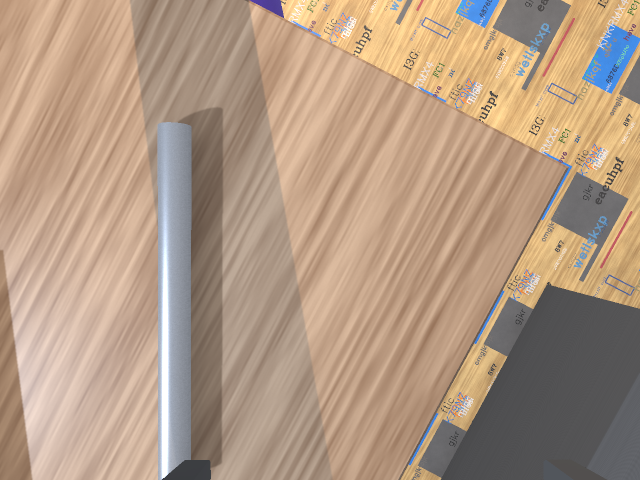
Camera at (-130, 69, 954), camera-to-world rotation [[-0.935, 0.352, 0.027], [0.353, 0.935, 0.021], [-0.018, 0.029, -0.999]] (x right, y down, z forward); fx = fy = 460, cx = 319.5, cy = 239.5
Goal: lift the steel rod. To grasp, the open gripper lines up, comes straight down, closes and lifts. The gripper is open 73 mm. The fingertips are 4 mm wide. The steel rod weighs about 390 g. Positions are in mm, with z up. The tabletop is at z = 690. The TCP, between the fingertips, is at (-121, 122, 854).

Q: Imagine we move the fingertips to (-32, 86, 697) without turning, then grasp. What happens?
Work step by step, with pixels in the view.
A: Open fingertips: (112, 317) and (240, 316)
Their height above the table: 7 mm
Way in: clear.
The fingers overlap it by 11 mm from their tips.
Width at the pads: 17 mm
Once gripped, the pads press on it head-on.
Weight: about 390 g
Center of mass: (174, 305), 7 mm horizontally from the middle of where it's gripped
The pads can hold that.
Answer: It's held firmly, and lifts cleanly.
